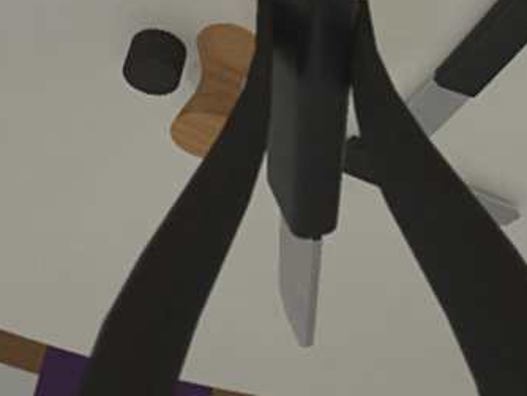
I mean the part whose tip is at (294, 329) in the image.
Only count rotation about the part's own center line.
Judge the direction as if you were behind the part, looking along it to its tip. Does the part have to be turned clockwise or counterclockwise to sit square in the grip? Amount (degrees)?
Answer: Clockwise, 18.4°
